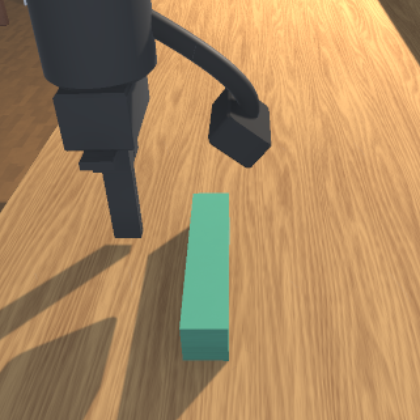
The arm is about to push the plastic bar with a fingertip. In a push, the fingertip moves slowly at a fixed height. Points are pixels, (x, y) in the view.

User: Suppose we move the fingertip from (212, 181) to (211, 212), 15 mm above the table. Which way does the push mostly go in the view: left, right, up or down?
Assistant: down

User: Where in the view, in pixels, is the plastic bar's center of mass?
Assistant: (208, 266)

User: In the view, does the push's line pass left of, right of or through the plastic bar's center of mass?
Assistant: Through it

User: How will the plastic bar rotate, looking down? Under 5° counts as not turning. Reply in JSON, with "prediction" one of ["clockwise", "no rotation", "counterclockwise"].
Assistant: {"prediction": "no rotation"}
